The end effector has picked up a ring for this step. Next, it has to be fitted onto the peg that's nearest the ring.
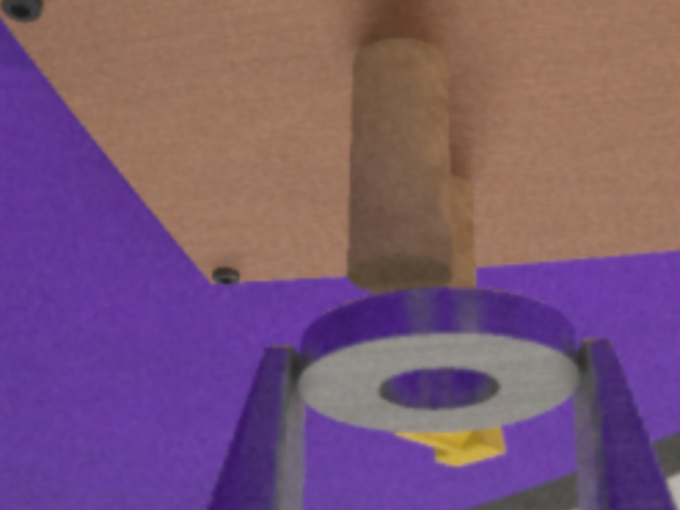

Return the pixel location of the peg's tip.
(400, 276)
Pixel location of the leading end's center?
(437, 346)
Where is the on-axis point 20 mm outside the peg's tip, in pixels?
(400, 441)
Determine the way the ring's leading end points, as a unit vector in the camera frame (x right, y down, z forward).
[0.00, -0.81, 0.59]
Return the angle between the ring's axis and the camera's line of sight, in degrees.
67
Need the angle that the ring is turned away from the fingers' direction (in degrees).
4
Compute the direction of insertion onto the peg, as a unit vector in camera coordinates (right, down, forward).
[0.01, -0.85, 0.53]
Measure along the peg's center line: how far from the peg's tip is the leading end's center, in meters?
0.0090 m
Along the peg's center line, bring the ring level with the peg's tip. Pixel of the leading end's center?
(436, 273)
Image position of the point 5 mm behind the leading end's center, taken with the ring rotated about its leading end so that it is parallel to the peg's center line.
(438, 388)
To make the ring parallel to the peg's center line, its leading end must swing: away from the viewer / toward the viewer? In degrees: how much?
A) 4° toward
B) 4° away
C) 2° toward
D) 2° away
A
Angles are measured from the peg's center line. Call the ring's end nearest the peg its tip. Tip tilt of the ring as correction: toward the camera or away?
As correction, the tip should be tilted 4° toward the camera.
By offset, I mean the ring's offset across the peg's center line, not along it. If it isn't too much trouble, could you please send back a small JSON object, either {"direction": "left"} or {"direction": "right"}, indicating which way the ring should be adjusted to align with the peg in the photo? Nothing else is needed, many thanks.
{"direction": "left"}
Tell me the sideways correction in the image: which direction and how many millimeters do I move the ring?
Left, 4.3 mm
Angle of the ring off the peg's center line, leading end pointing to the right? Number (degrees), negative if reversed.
-1
